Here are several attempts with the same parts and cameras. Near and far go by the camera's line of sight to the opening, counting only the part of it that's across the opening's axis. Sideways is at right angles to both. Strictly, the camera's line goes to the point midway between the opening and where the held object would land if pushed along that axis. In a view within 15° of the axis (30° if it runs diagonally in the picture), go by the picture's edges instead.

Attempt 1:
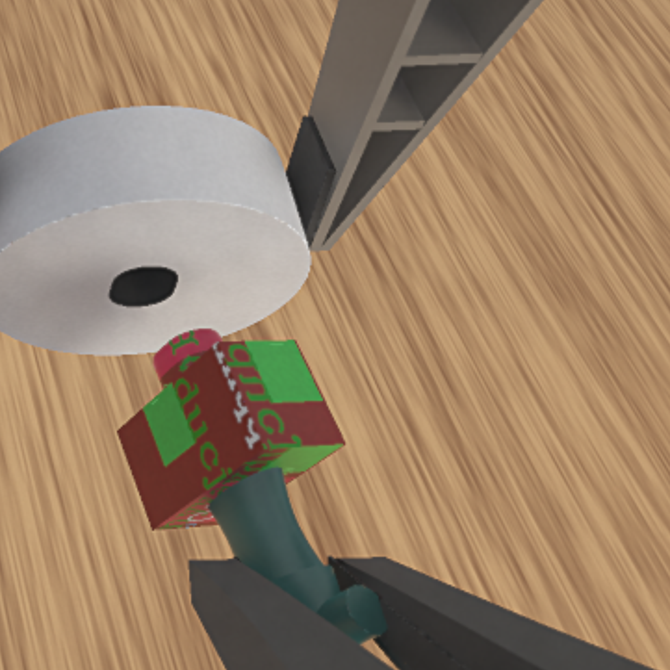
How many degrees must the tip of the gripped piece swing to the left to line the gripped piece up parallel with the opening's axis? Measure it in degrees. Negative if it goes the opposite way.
-10
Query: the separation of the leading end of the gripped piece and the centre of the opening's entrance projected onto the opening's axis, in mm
10.2 mm

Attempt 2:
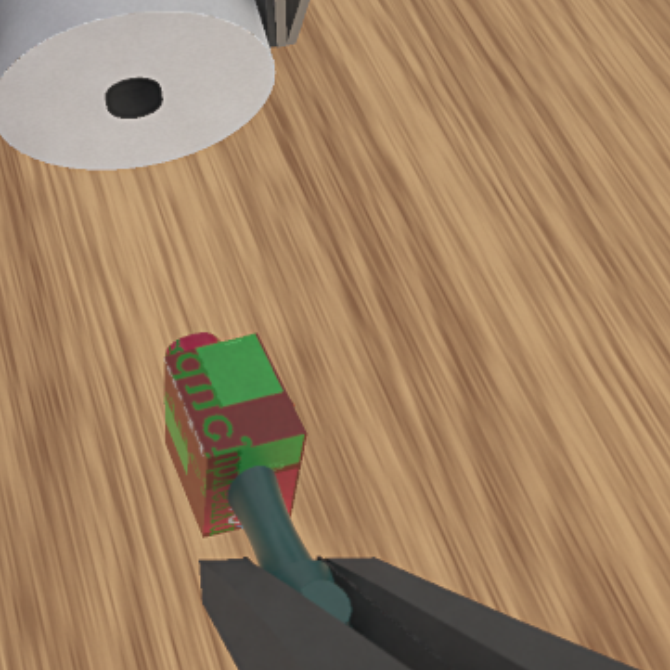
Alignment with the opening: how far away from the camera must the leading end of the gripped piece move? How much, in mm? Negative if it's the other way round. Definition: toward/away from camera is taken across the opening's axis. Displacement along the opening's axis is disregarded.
+7.2
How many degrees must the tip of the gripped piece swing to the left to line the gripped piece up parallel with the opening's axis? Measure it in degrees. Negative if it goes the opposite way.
-11
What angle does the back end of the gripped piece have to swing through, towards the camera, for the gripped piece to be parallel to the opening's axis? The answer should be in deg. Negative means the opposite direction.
-4
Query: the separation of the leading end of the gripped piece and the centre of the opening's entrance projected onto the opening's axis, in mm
51.0 mm
